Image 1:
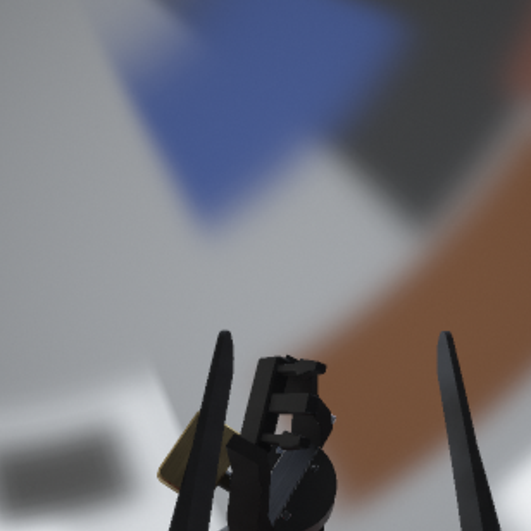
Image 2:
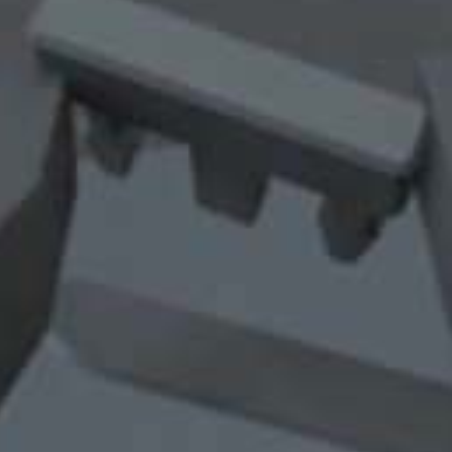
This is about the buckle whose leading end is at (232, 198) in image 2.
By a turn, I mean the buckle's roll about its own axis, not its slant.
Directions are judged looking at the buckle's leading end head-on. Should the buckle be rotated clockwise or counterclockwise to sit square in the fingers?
clockwise

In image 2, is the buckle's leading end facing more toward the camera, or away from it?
away
